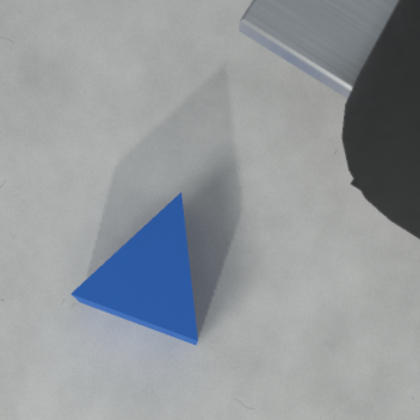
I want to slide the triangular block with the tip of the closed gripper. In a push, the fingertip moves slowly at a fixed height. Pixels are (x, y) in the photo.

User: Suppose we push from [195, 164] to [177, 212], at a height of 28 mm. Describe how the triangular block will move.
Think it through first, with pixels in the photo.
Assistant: In the photo, it goes mostly down.
The center of mass is at [151, 280].
The push's line passes through the center of mass.
Pushing down, through the center of mass, slides it with almost no turn.
Answer: It slides along with almost no turn.
